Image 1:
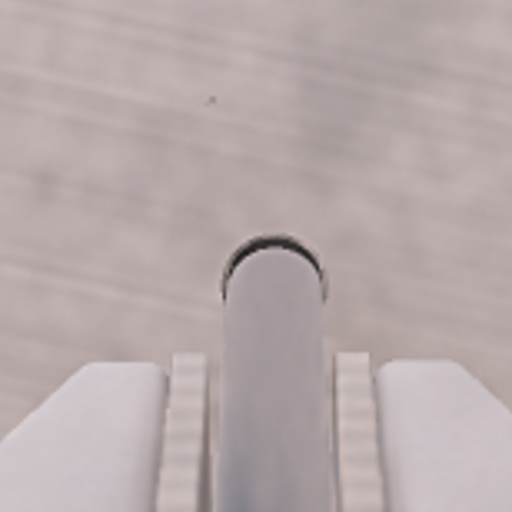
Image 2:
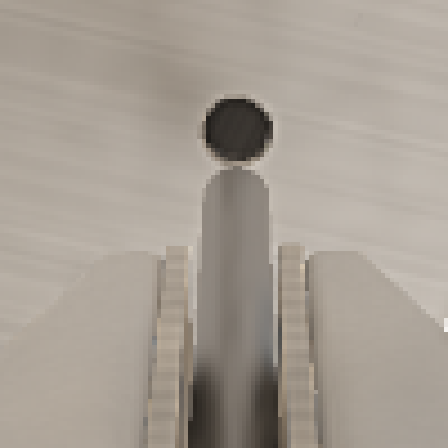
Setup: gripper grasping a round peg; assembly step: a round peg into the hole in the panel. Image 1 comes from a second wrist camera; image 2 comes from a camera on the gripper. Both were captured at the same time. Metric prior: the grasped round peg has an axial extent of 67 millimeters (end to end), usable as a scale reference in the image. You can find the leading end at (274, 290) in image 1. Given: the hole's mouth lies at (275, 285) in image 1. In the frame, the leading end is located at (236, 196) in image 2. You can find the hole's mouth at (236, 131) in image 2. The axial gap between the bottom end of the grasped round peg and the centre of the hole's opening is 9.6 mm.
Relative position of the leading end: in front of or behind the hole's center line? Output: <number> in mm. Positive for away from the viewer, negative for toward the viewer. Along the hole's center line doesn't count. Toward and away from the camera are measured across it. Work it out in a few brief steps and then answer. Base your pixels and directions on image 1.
Image 1: leading end at (274, 290), hole at (275, 285)
Image 2: leading end at (236, 196), hole at (236, 131)
Let g be the gap along the axis, d the offset away from image 1's camera, and s the offset to the right in image 1
s ≈ 0.0 mm
In image 1 it looks 0.3 mm out along the axis: 0.28 g + 0.96 d = 0.3
In image 2 it looks 4.9 mm out along the axis: 0.25 g - 0.97 d = 4.9
Solving: g = 9.8 mm, d = -2.5 mm
Answer: -2.5
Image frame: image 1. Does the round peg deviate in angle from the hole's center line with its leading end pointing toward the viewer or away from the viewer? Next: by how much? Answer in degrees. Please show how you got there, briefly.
If it were straight, the round peg would be seen about 17° from end-on
It's seen about 17° from end-on
Its tail end leans 17 - 17 = 0°
Answer: 0 degrees
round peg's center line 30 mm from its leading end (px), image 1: (273, 490)
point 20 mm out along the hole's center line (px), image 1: (274, 400)
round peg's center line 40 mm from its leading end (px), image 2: (234, 391)
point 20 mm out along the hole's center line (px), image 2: (235, 203)
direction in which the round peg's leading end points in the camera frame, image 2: [-0.01, -0.23, 0.97]
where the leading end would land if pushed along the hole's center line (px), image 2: (236, 162)
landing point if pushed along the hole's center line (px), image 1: (275, 241)
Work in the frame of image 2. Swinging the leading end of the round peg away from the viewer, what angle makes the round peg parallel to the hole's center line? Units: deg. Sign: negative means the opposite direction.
0
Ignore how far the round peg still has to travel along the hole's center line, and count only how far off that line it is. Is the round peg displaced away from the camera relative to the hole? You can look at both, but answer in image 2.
Yes
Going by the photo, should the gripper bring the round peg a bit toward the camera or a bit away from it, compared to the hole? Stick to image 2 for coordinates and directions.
A bit toward the camera, 2.5 mm.
